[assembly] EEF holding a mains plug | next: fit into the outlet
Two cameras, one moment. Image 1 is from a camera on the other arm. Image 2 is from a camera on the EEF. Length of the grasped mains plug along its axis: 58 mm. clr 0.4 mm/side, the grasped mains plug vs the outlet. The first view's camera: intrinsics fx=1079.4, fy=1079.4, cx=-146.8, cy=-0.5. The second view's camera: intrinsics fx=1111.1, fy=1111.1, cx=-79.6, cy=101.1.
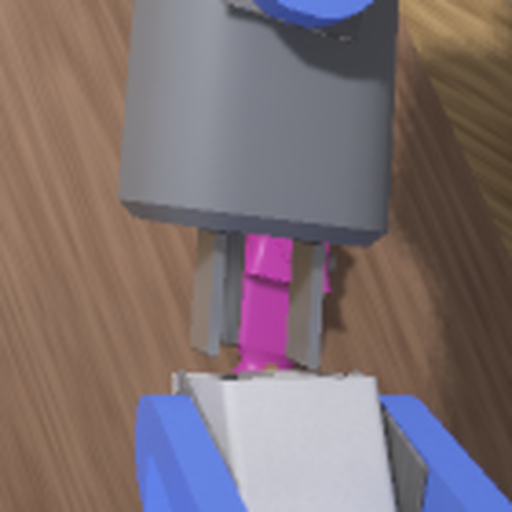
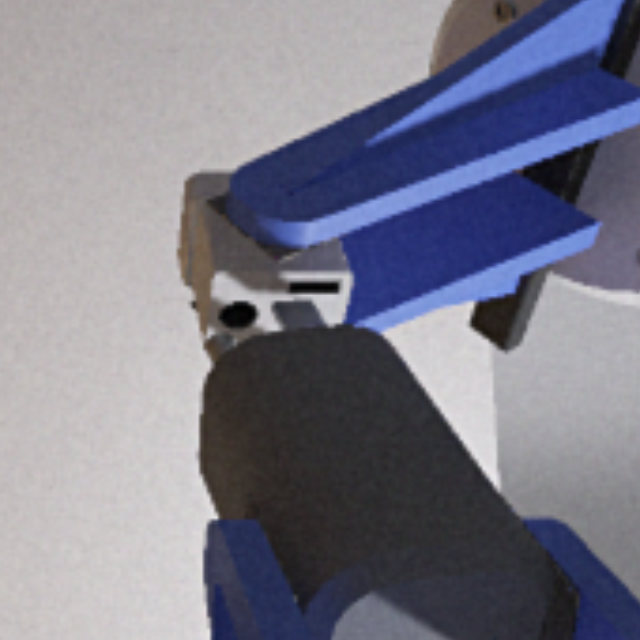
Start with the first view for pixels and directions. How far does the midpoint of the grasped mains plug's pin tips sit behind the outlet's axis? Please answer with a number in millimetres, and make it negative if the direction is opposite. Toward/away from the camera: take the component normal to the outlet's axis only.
+3
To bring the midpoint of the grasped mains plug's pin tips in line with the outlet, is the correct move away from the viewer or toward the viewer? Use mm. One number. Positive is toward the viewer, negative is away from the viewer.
+3
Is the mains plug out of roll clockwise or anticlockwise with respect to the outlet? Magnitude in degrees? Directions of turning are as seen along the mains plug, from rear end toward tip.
Anticlockwise, 1°
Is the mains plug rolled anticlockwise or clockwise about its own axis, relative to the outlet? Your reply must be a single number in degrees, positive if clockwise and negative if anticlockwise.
-1
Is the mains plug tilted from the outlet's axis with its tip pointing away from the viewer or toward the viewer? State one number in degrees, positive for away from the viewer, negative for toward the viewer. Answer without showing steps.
+5
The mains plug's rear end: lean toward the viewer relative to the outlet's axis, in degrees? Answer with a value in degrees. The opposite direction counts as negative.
+5
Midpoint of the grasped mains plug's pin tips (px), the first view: [237, 351]
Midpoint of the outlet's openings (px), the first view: [267, 375]
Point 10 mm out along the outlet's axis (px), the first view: [257, 295]
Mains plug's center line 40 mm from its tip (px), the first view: [256, 52]
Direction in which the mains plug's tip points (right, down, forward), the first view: [-0.12, 0.98, -0.15]
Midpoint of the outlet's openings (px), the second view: [276, 315]
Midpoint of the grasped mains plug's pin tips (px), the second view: [254, 338]
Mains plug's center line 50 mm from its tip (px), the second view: [398, 602]
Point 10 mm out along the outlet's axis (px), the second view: [289, 363]
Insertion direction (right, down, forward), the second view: [0.07, -0.56, 0.82]
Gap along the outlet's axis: 3 mm
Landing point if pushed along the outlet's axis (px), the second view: [251, 325]
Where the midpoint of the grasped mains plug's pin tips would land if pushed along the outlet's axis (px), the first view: [240, 374]
